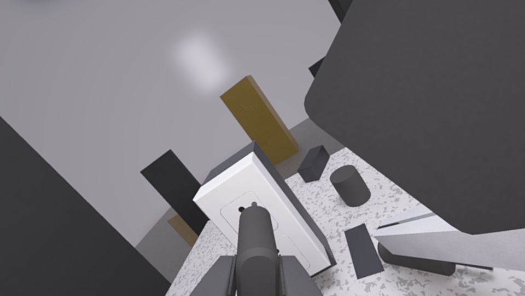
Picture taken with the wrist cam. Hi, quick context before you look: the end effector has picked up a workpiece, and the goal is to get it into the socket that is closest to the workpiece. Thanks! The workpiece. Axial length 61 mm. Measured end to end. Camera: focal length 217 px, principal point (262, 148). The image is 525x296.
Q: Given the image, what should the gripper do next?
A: Swing the workpiece's rear end 4° to the left and 3° away from the viewer, pivoting on its tip. Twist it 35° anticlockwise, as seen from its rear end. Shift the workpiece 3.3 mm to the left and 4.1 mm away from the viewer. Then push it straight in.
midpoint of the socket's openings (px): (249, 218)
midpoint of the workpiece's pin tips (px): (254, 216)
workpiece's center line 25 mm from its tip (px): (255, 237)
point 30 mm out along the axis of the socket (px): (246, 247)
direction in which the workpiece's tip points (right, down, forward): [-0.07, -0.21, 0.97]
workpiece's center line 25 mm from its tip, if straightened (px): (252, 239)
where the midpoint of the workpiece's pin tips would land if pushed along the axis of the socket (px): (254, 214)
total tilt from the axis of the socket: 5°
